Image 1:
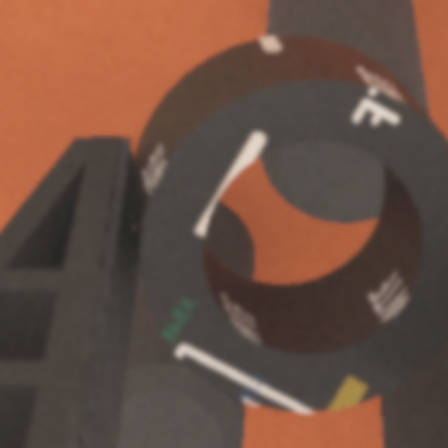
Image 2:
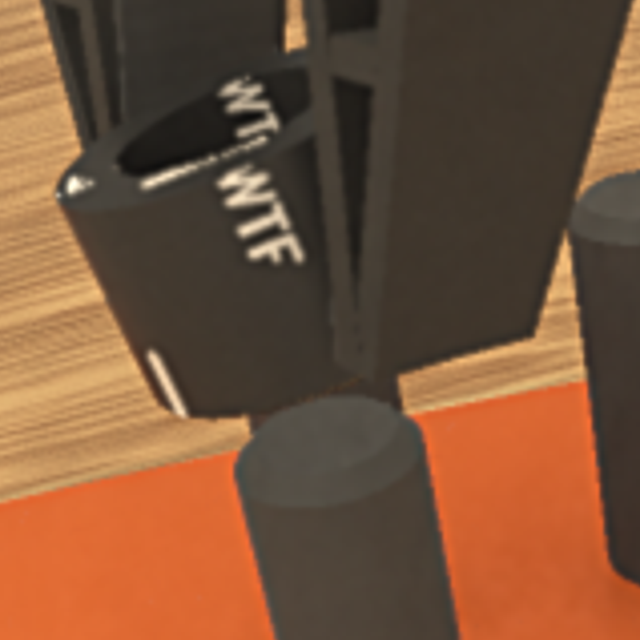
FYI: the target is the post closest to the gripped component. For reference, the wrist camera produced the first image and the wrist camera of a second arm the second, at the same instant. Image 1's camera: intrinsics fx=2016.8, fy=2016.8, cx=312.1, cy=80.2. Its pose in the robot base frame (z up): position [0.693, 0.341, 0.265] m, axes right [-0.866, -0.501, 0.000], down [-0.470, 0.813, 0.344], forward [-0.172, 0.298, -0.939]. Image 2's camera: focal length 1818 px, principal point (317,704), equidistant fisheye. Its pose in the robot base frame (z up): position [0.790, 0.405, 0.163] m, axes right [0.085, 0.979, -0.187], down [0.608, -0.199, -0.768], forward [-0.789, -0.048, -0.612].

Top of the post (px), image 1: (346,151)
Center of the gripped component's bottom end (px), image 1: (285,188)
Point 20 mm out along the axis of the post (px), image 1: (350,239)
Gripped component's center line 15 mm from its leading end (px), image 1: (308,236)
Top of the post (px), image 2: (323,434)
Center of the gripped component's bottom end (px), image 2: (312,323)
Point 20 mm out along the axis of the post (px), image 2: (277,223)
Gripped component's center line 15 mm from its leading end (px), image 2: (240,157)
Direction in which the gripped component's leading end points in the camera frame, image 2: [0.37, 0.75, 0.55]
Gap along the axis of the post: 13.4 mm
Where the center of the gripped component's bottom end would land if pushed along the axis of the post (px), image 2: (343,465)
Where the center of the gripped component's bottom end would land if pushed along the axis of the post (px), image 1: (287,132)
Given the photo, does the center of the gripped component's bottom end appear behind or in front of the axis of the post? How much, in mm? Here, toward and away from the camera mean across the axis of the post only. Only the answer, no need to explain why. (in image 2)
In front, 5.9 mm
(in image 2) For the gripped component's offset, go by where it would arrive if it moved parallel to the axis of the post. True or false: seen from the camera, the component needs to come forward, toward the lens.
False
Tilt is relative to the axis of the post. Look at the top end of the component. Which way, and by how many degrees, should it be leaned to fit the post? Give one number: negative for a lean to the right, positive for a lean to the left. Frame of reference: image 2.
-10°
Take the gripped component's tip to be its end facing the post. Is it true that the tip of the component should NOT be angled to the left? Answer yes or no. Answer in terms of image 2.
no
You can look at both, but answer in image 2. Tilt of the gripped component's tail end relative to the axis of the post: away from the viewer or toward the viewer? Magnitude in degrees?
Away, 3°
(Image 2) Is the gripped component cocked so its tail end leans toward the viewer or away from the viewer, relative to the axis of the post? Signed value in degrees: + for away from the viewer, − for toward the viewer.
3
